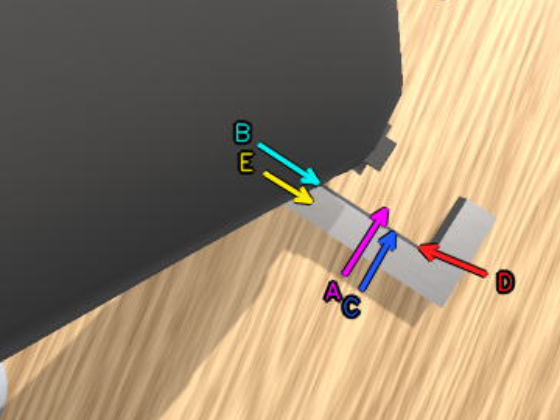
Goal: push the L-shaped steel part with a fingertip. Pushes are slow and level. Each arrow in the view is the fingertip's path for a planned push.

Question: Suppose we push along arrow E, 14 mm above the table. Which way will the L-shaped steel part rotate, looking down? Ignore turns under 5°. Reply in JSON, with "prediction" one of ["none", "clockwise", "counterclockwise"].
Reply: {"prediction": "none"}
